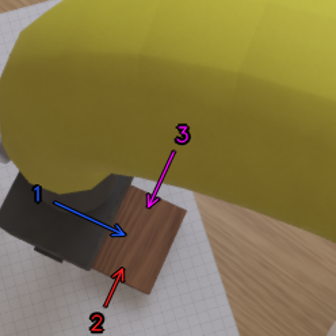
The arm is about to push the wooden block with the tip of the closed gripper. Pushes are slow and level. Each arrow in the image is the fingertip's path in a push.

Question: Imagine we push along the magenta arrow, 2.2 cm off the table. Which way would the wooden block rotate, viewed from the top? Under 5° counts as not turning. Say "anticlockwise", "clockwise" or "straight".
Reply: straight
